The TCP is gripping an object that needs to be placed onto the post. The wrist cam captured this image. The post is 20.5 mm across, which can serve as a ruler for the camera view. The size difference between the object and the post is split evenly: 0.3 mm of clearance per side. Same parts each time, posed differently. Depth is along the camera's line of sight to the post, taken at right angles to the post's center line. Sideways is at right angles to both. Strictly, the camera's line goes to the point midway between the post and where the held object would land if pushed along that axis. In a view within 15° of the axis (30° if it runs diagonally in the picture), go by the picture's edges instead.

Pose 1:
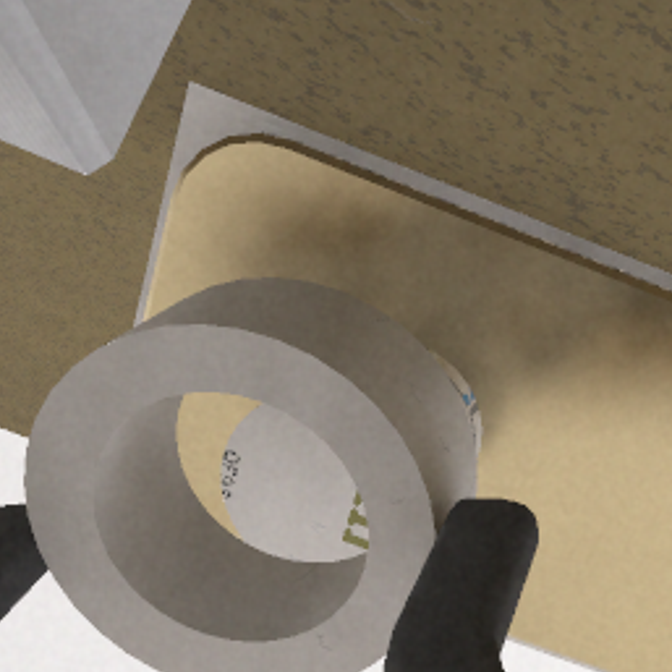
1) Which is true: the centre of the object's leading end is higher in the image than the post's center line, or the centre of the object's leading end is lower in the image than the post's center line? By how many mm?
Higher, 8.1 mm
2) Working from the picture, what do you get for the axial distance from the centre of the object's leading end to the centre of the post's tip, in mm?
12.8 mm

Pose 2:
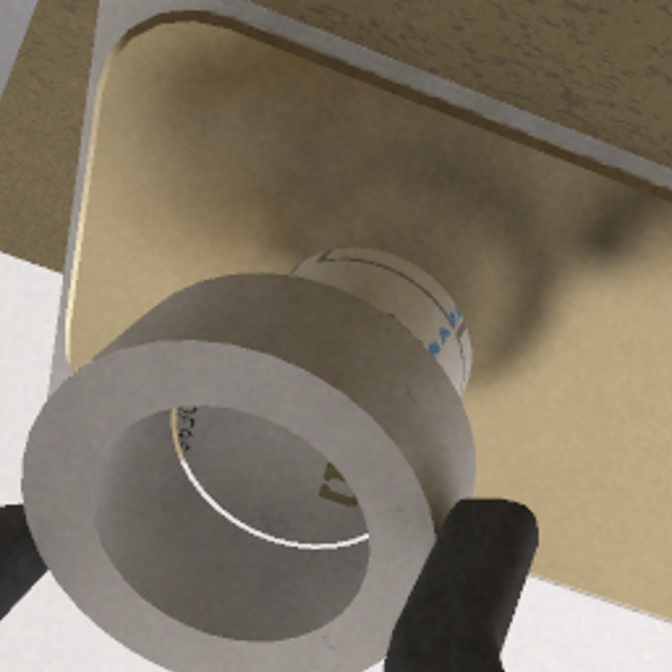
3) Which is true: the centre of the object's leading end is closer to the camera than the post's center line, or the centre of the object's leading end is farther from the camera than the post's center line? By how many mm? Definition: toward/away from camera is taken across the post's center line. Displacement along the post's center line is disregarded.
0.0 mm
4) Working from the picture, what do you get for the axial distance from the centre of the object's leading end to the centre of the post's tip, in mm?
0.2 mm

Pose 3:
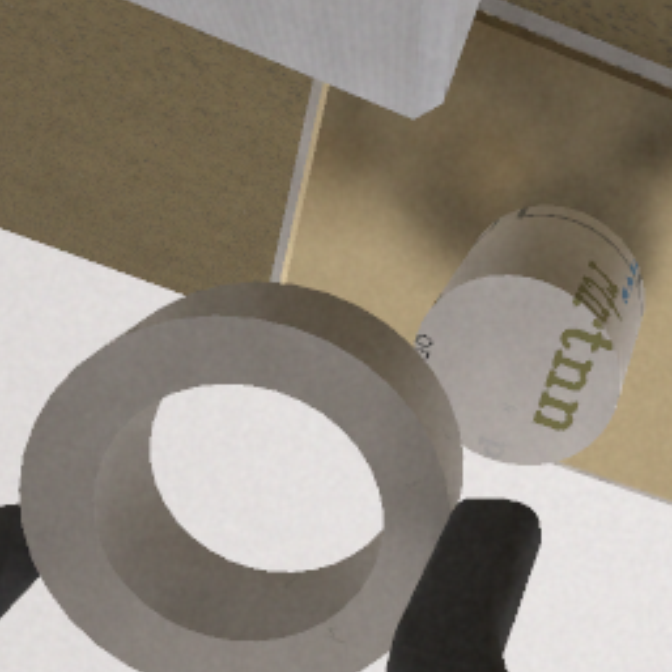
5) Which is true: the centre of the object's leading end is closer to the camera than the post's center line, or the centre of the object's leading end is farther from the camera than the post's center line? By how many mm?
Farther, 10.4 mm
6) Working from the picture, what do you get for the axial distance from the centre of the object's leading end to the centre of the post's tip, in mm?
17.8 mm

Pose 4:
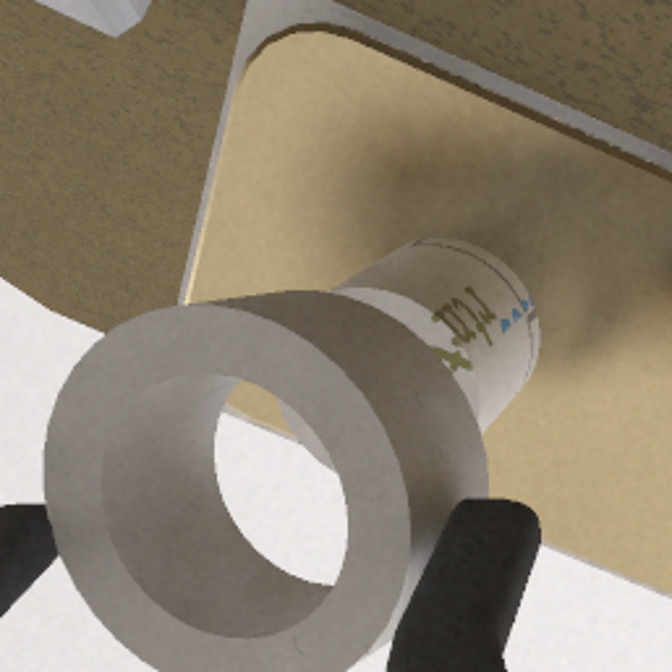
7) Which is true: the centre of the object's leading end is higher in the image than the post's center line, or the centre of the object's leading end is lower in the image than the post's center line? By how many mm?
Lower, 2.5 mm
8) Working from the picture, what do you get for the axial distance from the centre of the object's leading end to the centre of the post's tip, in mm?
14.5 mm
